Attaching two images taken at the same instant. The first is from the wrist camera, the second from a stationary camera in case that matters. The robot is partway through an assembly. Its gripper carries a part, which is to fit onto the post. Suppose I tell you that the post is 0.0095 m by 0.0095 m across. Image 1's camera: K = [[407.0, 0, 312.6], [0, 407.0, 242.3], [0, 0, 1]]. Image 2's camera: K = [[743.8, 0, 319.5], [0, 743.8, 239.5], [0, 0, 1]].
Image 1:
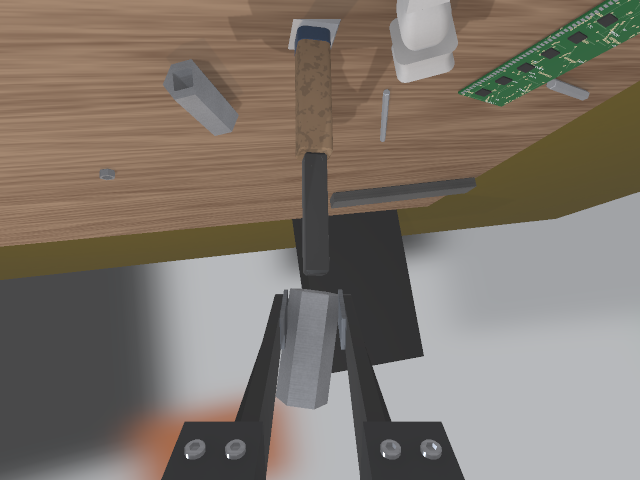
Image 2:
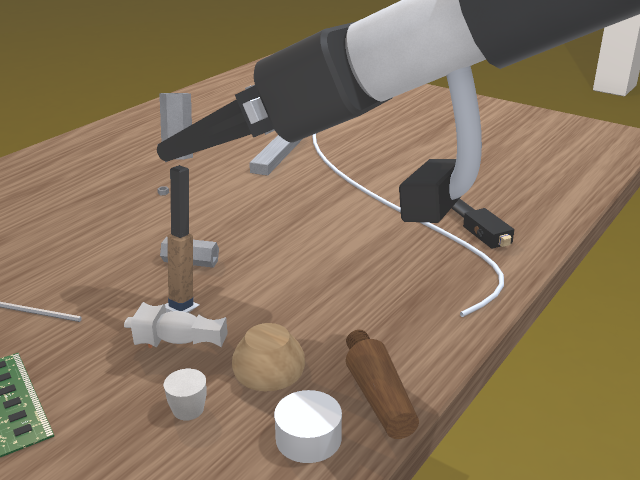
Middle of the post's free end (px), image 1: [316, 274]
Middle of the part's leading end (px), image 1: [315, 291]
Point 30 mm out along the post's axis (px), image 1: [317, 350]
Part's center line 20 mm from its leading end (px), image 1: [309, 340]
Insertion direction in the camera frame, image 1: [-0.01, -0.98, 0.19]
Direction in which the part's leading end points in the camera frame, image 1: [0.13, -0.99, 0.06]
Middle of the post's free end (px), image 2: [179, 167]
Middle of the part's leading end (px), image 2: [177, 157]
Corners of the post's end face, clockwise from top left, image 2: [171, 167], [179, 164], [187, 167], [179, 170]
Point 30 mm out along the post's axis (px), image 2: [179, 125]
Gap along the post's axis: 6.6 mm
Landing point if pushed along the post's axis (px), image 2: [177, 166]
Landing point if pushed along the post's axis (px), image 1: [315, 275]
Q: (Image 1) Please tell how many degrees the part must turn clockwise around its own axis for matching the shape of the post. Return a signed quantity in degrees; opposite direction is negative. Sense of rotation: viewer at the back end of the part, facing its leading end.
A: 10
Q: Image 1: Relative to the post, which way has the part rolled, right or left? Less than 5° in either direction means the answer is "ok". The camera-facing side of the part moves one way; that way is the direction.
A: Left
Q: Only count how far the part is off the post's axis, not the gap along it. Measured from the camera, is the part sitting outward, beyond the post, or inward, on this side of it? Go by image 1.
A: Outward
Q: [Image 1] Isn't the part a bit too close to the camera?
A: No
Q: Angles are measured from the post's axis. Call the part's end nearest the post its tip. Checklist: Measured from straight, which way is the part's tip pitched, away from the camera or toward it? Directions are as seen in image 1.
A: The tip is pitched 7° toward the camera.
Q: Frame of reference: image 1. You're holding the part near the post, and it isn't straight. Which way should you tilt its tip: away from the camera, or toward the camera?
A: away
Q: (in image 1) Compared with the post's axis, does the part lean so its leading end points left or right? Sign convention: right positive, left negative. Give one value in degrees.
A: 8
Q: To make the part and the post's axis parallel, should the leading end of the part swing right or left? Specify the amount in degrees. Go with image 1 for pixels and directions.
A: 8° left
